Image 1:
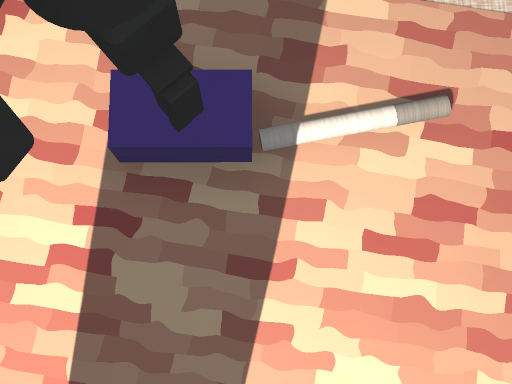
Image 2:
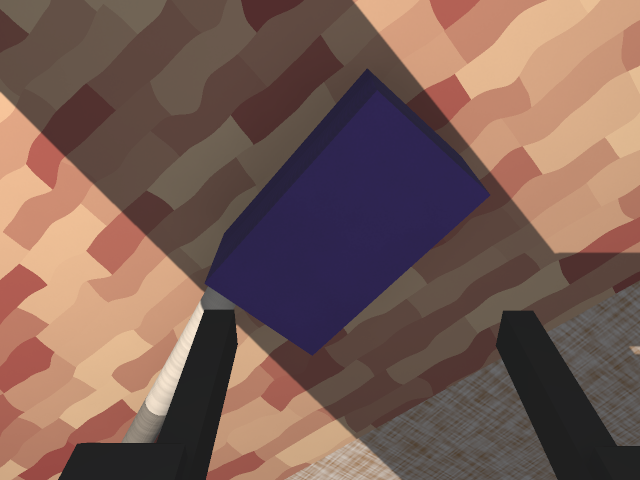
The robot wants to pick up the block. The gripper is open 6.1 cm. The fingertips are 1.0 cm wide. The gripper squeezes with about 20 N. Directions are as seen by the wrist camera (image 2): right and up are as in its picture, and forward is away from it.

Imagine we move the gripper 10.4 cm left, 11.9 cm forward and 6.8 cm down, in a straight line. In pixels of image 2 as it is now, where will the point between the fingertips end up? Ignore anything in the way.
(124, 425)

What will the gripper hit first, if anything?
Nothing

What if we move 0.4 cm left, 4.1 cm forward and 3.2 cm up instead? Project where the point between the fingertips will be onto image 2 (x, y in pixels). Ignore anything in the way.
(342, 202)

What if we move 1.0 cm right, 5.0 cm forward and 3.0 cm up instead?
(382, 208)

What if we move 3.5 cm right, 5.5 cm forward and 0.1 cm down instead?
(453, 299)

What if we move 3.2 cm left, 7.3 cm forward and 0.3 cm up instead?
(265, 282)

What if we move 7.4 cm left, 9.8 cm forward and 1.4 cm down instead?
(173, 318)

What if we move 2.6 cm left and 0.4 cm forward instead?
(257, 320)

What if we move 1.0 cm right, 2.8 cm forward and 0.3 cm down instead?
(390, 317)
